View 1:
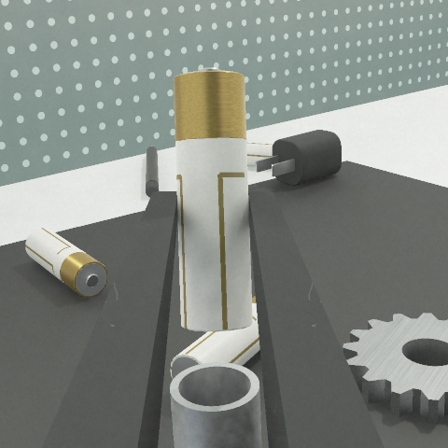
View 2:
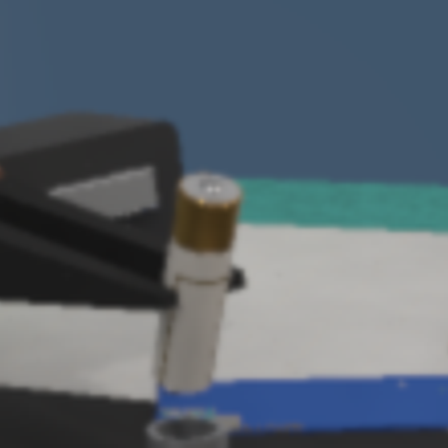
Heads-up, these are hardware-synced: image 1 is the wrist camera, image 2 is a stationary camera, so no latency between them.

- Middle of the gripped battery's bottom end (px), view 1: [217, 325]
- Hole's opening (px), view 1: [214, 385]
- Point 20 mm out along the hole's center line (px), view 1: [209, 296]
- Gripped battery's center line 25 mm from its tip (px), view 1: [212, 200]
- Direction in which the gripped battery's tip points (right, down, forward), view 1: [0.03, 1.00, -0.01]
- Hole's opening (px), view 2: [185, 428]
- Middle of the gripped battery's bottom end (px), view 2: [181, 376]
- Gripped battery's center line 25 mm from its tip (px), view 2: [195, 285]
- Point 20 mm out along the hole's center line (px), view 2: [183, 347]
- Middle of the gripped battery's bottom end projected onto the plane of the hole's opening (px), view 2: [183, 430]
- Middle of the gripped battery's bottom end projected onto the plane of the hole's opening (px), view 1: [220, 383]
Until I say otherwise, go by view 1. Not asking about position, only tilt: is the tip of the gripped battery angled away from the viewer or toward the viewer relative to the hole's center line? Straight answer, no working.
Toward
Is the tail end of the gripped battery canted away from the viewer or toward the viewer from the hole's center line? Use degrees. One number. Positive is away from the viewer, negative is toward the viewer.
+18
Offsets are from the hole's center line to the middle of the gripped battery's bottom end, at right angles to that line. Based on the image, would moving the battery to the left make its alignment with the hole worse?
No
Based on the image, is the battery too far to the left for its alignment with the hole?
No
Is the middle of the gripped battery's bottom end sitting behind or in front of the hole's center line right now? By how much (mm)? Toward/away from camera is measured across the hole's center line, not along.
0.6 mm behind
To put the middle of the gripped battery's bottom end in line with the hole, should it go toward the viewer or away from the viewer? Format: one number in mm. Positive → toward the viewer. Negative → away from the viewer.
+0.6
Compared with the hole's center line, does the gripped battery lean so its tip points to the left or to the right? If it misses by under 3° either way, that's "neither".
neither
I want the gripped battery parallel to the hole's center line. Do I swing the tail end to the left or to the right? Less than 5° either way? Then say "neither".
neither
